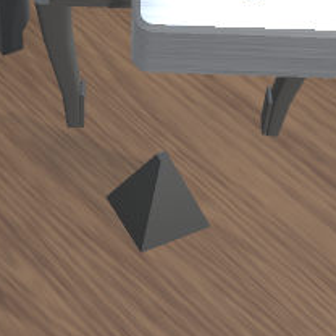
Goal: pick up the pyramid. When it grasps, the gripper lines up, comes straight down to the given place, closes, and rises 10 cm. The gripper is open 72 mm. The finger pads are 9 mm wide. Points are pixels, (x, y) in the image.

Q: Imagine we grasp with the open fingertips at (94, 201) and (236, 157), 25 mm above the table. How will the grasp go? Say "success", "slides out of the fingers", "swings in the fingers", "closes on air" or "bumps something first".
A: success
